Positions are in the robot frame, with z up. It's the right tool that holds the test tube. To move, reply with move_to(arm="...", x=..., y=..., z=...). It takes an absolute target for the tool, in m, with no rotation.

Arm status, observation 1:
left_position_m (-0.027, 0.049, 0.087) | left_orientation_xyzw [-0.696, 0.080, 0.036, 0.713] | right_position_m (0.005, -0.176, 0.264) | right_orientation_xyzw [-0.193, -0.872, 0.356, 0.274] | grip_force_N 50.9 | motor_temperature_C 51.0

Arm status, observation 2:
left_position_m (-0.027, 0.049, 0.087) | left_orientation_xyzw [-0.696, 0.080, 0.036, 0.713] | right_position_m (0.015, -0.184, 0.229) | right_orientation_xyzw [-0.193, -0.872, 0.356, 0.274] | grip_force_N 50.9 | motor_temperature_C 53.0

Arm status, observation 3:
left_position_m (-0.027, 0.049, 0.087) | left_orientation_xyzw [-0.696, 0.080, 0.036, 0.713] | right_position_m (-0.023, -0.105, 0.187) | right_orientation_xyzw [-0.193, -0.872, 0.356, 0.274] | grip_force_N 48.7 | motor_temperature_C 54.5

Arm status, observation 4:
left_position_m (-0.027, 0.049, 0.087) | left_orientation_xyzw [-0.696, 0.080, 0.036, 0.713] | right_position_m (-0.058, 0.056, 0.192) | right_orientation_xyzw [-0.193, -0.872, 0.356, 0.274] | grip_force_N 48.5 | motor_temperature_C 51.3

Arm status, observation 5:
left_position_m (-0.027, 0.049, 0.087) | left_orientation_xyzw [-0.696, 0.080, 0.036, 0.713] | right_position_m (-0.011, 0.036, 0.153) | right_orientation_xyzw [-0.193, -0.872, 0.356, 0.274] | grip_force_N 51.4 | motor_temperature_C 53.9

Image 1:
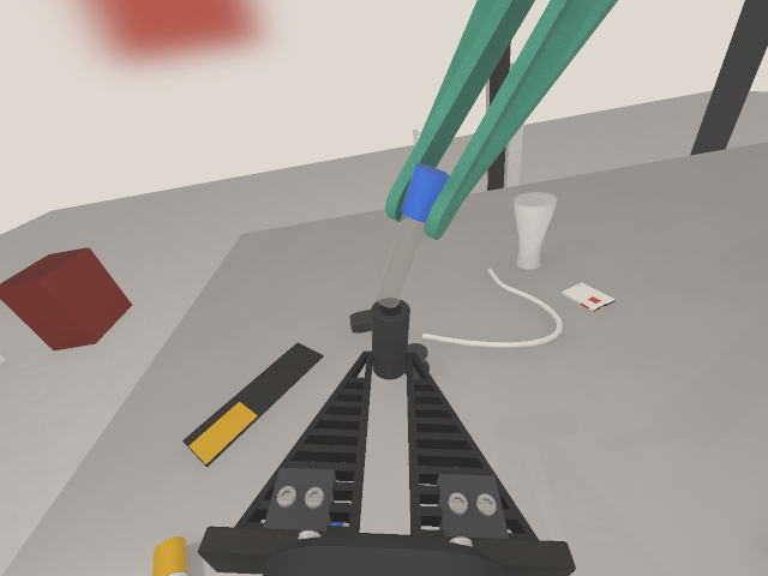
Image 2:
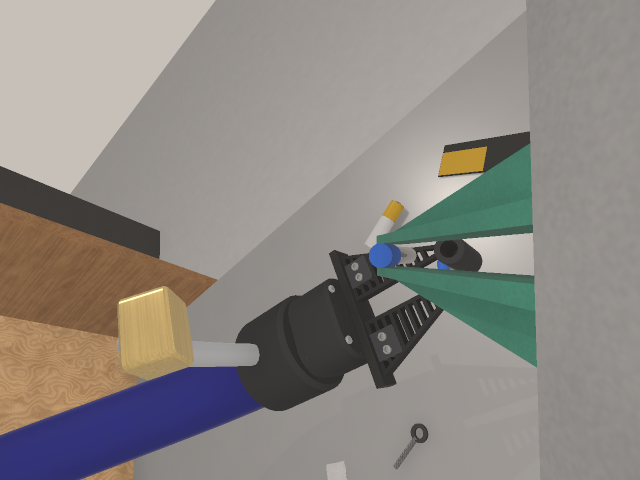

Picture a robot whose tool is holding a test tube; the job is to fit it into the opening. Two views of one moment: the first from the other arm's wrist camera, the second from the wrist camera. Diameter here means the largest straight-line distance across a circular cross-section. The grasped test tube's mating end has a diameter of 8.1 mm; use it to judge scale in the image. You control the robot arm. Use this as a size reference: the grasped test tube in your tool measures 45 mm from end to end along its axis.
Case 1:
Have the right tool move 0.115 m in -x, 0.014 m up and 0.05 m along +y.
move_to(arm="right", x=-0.126, y=0.086, z=0.167)
